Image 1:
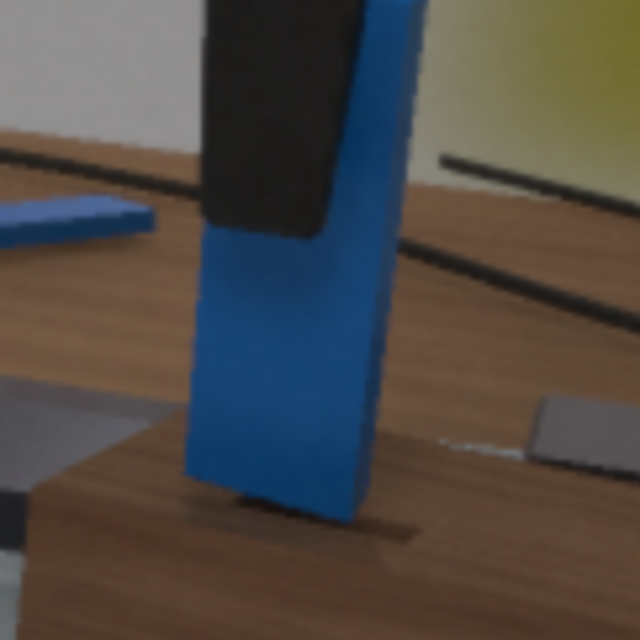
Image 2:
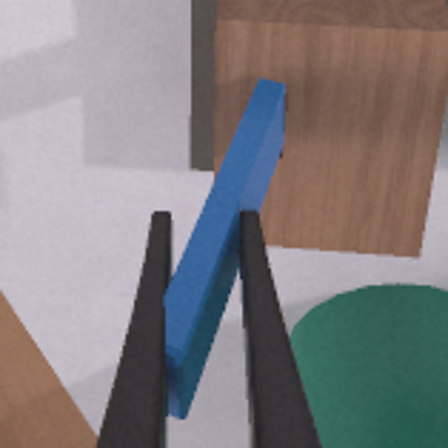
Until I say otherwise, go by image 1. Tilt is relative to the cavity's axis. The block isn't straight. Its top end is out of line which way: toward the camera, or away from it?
toward

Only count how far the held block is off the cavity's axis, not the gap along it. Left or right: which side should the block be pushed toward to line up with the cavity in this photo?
right

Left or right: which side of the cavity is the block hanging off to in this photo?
left

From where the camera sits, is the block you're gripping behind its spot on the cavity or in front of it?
Behind

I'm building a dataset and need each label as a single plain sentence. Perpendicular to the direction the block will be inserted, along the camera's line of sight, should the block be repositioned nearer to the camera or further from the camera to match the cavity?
It should be repositioned nearer to the camera.
